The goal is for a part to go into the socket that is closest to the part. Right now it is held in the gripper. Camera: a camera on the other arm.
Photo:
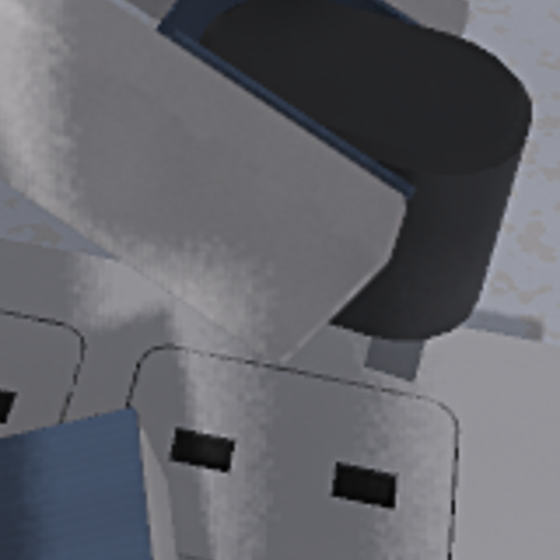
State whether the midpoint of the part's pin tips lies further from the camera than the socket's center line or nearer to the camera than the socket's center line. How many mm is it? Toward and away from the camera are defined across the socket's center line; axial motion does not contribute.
0.1 mm nearer
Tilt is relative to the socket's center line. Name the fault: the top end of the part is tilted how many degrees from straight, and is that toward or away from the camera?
2 degrees toward the camera
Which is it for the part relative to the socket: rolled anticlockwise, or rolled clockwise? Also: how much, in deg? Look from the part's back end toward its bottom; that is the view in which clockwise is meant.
7° clockwise
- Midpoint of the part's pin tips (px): (305, 338)
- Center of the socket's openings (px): (282, 467)
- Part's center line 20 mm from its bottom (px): (329, 226)
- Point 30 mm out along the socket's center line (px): (305, 309)
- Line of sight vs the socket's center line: 41°
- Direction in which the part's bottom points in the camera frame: [-0.02, 0.80, 0.60]
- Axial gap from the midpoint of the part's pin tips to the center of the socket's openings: 25.1 mm
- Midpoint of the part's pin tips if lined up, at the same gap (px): (301, 336)
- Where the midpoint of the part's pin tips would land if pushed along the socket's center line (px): (286, 469)
